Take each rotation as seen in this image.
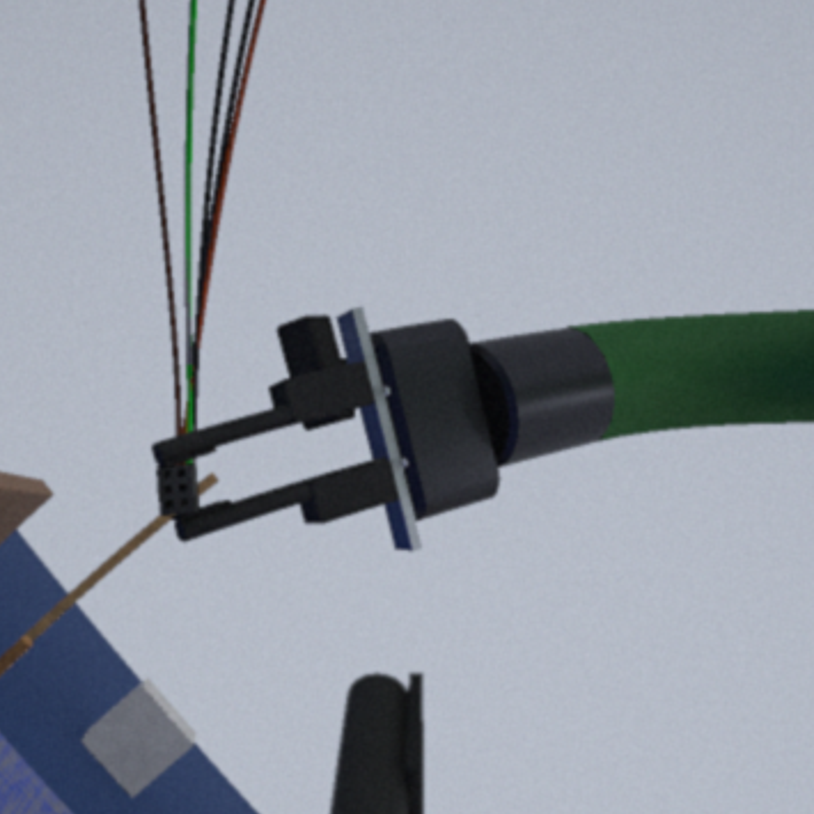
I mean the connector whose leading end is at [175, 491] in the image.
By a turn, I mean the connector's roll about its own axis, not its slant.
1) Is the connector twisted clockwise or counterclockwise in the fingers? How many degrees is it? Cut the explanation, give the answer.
11° clockwise
